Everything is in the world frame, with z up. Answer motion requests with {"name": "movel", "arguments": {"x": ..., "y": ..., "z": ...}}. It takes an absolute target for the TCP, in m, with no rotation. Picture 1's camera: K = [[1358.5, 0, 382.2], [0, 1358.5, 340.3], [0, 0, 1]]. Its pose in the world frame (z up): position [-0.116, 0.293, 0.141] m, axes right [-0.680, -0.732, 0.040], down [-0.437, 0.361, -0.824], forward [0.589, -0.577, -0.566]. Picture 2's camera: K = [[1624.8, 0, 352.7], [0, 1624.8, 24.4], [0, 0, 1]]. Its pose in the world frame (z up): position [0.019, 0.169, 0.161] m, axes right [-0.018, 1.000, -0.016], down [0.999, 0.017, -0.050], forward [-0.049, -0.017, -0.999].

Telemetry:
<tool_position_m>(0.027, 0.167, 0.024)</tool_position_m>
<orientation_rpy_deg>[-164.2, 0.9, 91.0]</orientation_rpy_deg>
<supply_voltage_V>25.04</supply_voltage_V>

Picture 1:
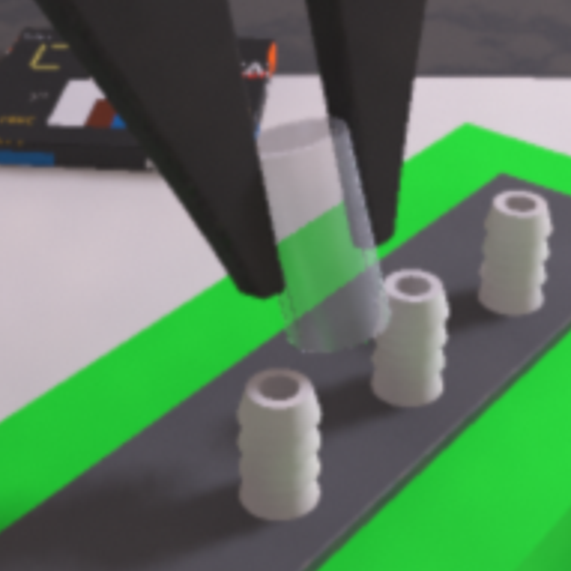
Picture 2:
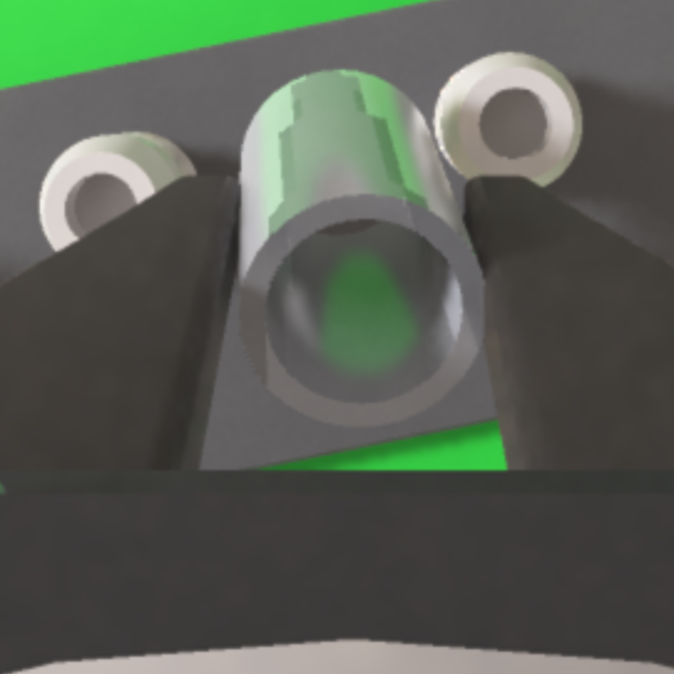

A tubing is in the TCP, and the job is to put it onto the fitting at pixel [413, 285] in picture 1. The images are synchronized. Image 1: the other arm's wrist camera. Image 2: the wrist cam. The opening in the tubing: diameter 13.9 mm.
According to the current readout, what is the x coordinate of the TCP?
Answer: 0.027

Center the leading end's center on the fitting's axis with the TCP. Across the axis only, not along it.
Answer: {"name": "movel", "arguments": {"x": 0.032, "y": 0.145, "z": 0.024}}
